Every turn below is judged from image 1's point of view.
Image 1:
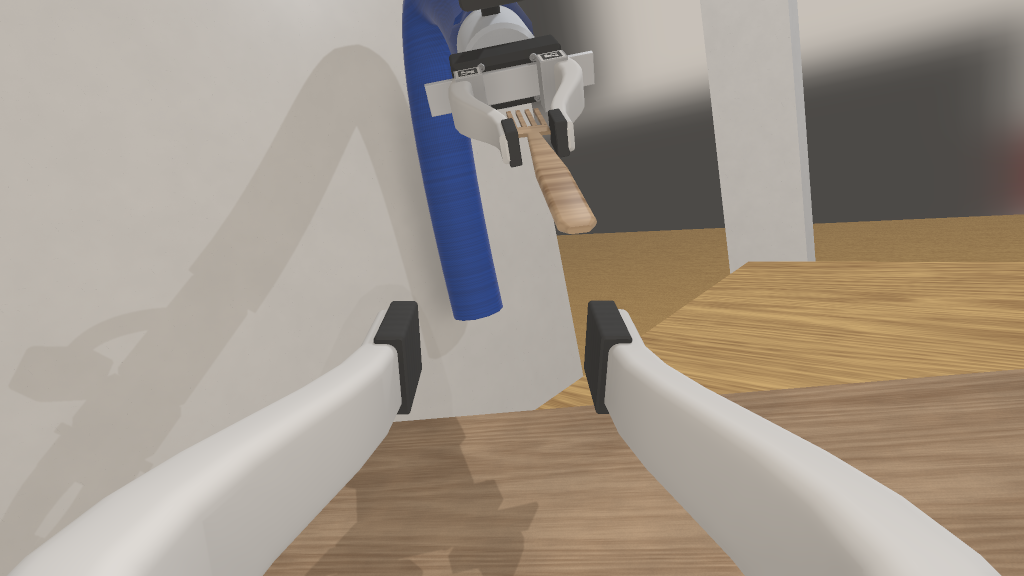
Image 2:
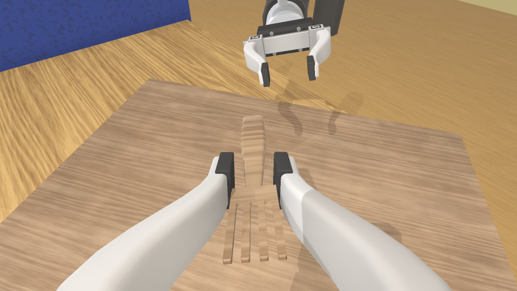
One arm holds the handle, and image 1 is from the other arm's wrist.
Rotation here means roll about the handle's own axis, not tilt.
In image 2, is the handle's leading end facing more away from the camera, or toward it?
Away
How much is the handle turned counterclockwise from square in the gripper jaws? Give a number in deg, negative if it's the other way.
-5
